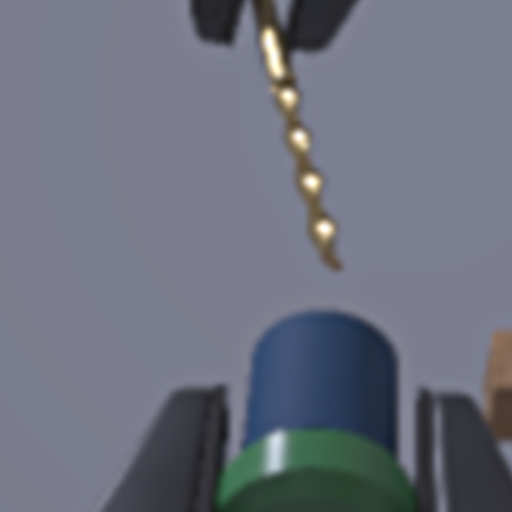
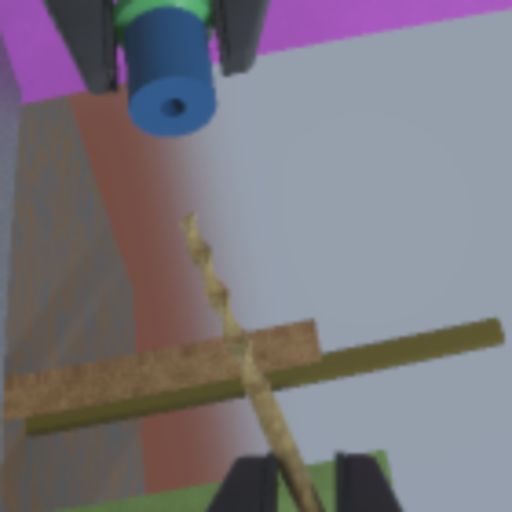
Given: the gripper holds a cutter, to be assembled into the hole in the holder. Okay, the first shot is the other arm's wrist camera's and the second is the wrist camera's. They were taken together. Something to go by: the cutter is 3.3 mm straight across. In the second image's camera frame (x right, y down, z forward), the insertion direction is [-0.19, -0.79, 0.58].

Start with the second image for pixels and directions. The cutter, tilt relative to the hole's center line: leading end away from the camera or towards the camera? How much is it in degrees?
Away, 5 degrees
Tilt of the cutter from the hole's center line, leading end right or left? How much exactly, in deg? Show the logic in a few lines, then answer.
Leading end at (187, 219)
30 mm back along its center line: (254, 380)
If it were straight, that would be at (210, 399)
The difference has a component of 45.9 px right
At about 7.57 px/mm, that's 45.9 / 7.57 = 6.1 mm
Its tail end leans asin(6.1 / 30) = 12° that way, so its leading end points left
So: Left, 12 degrees
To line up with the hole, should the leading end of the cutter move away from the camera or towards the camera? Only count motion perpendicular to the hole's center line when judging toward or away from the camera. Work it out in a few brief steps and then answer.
The second image: leading end at (187, 219), hole at (172, 108)
The first image: leading end at (331, 262), hole at (325, 367)
Let g be the gap along the axis, d the offset away from the second image's camera, and s the offset to the right in the second image
s ≈ 0.3 mm
In the second image it looks 16.5 mm out along the axis: 0.74 g + 0.68 d = 16.5
In the first image it looks 10.9 mm out along the axis: 0.65 g - 0.76 d - 0.09 s = 10.9
Solving: g = 19.9 mm, d = 2.6 mm
So: Towards
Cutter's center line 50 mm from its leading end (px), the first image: (265, 11)
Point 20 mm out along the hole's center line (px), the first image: (332, 241)
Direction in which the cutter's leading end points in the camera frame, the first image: [0.21, 0.57, -0.80]
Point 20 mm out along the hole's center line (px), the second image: (184, 209)
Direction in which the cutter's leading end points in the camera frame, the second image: [-0.38, -0.70, 0.60]
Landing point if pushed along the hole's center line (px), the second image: (175, 119)
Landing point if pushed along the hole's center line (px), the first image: (324, 388)
